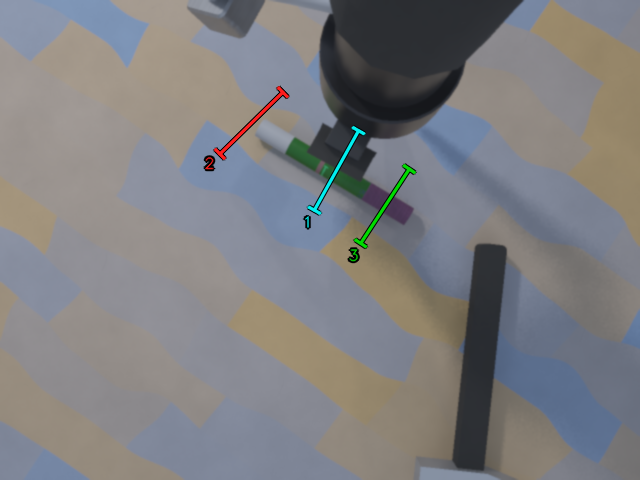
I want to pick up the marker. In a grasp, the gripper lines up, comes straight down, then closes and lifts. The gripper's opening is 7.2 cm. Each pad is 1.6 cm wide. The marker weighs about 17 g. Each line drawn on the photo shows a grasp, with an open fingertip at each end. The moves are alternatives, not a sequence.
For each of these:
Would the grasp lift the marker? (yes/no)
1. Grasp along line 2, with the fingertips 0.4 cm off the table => no
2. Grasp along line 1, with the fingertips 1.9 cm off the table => no
